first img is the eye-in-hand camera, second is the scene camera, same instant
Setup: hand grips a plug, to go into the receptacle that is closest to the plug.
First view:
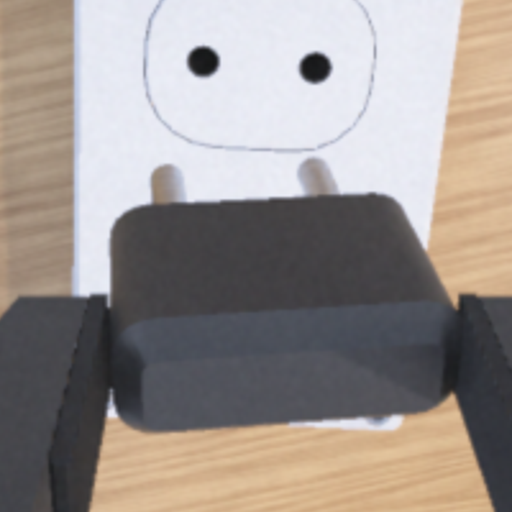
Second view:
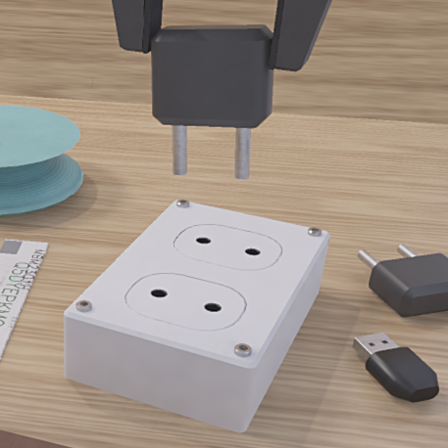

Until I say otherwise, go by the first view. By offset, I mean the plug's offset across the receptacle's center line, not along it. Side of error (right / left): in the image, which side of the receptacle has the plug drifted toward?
Left

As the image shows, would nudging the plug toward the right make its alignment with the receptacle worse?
No

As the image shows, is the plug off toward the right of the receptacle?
No

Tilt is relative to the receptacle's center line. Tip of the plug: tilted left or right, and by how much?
Left by 6°

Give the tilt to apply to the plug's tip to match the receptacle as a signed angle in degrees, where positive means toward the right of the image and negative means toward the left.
+6°

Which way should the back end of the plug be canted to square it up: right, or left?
It should be canted left.

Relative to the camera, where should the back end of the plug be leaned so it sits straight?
Toward the camera

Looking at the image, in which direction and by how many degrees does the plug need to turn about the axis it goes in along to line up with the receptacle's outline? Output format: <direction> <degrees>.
clockwise 3

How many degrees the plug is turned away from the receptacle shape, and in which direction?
3° counterclockwise

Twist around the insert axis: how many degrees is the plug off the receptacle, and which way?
3°, counterclockwise
